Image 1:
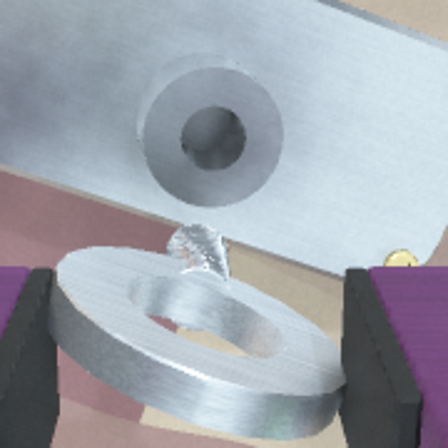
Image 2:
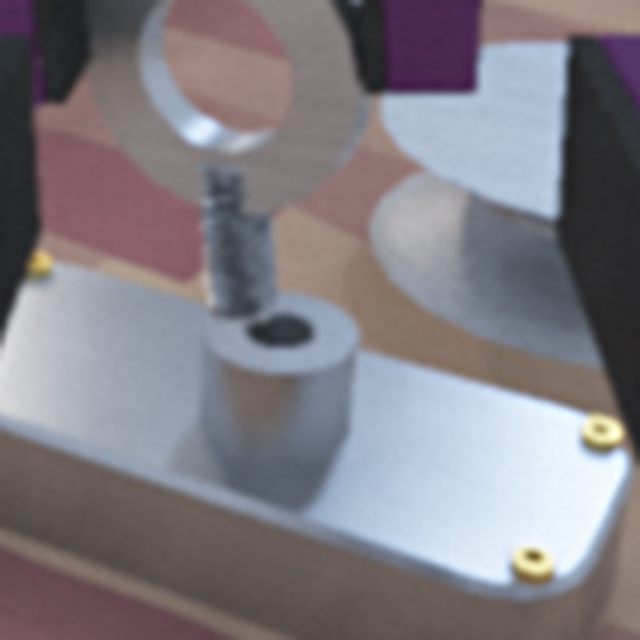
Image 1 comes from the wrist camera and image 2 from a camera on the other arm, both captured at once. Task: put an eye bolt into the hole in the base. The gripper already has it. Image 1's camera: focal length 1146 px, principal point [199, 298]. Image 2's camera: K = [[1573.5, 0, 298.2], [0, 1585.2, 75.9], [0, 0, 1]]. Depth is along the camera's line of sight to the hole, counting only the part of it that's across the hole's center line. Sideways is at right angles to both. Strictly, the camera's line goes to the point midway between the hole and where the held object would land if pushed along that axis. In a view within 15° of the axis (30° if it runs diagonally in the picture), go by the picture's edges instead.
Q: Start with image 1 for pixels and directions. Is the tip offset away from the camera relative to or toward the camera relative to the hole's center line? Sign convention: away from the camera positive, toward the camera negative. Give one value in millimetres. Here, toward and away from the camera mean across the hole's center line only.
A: 9.8

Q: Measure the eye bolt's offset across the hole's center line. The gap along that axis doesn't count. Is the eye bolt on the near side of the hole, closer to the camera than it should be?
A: No

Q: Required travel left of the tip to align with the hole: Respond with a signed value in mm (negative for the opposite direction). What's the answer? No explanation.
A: -8.5

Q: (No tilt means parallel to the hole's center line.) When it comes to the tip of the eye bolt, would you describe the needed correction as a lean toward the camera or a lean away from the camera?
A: Toward

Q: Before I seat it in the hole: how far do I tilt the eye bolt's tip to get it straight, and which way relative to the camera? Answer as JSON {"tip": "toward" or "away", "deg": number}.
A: {"tip": "toward", "deg": 3}

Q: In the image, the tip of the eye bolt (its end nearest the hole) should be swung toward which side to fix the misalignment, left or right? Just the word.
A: left
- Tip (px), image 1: [196, 251]
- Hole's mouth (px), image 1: [213, 138]
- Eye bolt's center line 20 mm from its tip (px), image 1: [197, 304]
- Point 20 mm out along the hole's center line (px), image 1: [236, 174]
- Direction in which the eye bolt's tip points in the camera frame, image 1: [-0.01, -0.34, 0.94]
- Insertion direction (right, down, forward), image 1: [-0.12, -0.34, 0.93]
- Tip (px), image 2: [244, 309]
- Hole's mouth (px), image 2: [280, 330]
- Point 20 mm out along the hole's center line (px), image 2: [289, 180]
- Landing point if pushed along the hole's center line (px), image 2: [240, 383]
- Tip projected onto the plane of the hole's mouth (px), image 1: [188, 230]

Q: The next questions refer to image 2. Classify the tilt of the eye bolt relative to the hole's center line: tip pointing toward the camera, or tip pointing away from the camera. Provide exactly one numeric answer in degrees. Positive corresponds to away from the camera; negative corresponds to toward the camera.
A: -1
